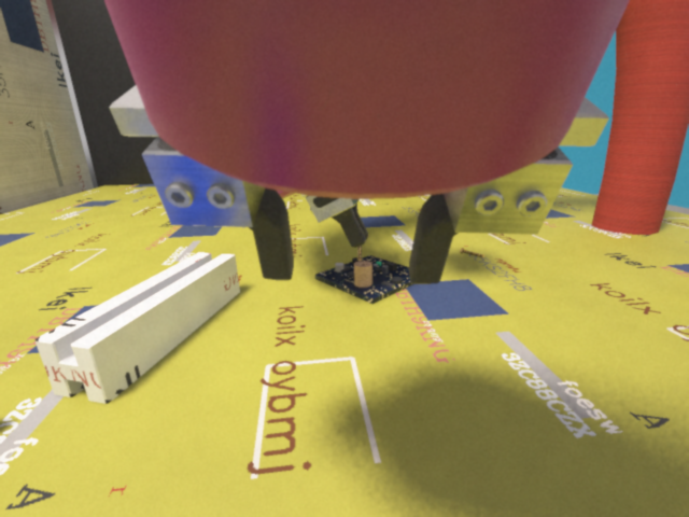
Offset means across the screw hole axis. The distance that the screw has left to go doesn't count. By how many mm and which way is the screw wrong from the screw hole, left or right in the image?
2.2 mm left
